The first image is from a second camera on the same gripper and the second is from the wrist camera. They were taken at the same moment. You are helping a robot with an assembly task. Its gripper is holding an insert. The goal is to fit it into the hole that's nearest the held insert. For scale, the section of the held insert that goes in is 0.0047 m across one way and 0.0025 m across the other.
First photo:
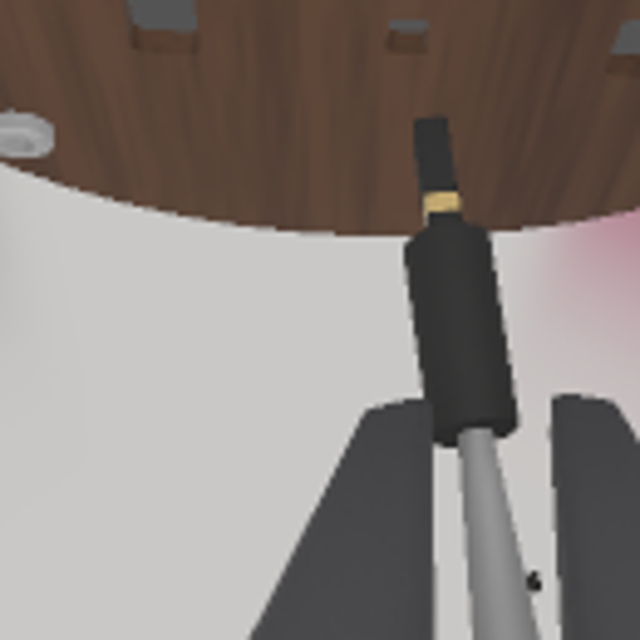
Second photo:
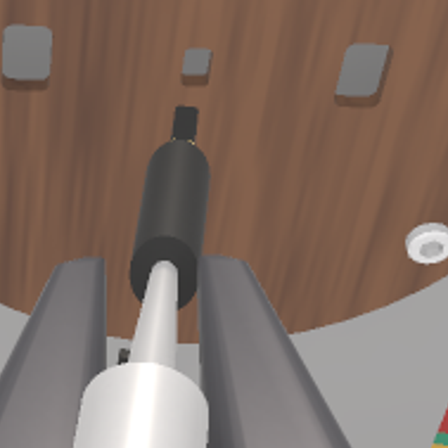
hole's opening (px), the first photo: x=408, y=37
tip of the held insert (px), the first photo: x=429, y=128
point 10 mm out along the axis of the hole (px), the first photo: x=406, y=155
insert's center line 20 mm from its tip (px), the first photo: x=467, y=385
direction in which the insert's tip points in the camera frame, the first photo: [-0.15, -0.96, 0.24]
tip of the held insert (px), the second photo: x=185, y=123
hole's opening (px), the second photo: x=196, y=67
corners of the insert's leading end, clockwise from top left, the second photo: x=175, y=104, x=199, y=106, x=195, y=142, x=172, y=139
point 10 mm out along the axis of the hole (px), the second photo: x=203, y=128
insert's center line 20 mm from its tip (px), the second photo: x=167, y=249
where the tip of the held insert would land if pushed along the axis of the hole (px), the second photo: x=181, y=74
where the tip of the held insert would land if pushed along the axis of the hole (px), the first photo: x=430, y=31
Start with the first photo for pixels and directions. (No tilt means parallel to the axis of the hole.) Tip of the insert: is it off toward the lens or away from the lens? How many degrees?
Toward the lens, 4.1°
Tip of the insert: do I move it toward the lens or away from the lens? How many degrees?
Away from the lens, 4.1°
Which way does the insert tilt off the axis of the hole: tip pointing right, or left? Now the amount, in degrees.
8.6° left
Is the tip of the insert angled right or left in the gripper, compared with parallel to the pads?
left
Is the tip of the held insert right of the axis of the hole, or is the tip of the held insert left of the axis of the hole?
right
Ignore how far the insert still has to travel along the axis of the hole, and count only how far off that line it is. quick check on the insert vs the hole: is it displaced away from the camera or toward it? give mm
toward the camera, 0.9 mm
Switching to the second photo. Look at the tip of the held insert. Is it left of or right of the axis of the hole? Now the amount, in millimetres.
1.8 mm left
